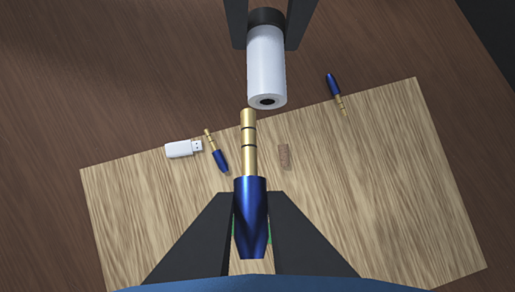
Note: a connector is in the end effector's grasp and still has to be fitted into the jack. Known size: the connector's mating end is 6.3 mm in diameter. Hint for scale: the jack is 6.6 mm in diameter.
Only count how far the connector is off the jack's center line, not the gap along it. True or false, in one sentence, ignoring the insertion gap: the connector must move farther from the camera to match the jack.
False, it must not move farther from the camera.
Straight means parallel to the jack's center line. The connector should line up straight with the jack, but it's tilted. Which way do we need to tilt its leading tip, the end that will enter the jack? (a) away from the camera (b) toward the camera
b
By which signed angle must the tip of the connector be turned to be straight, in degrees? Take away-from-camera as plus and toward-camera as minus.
-7°
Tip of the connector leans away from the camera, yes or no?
Yes
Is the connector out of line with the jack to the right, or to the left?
left
